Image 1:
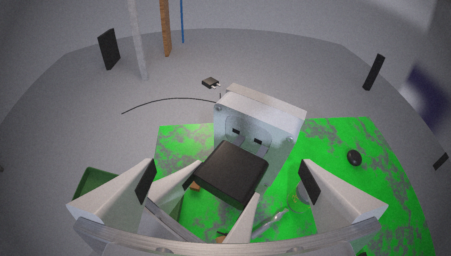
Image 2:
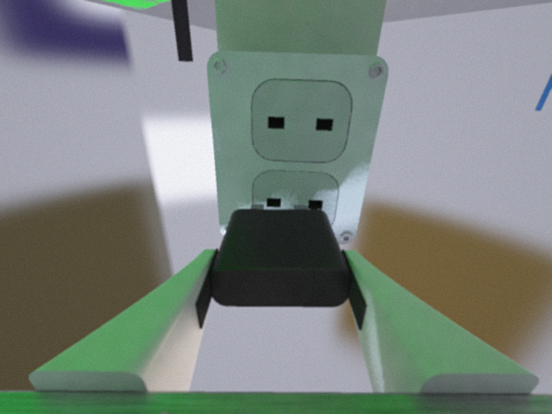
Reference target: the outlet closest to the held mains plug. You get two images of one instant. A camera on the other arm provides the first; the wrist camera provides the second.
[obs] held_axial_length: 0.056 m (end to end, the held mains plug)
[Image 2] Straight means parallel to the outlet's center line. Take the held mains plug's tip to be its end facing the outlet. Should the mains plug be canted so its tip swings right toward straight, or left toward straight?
Right

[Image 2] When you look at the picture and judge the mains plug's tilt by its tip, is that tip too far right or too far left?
The tip is too far left.

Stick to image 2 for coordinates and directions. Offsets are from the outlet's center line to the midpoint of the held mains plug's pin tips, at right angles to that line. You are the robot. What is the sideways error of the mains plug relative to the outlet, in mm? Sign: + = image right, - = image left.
-8.2 mm

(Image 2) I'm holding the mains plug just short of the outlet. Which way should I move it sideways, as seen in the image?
Right.

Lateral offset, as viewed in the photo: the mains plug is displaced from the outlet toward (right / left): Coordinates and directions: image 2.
Left
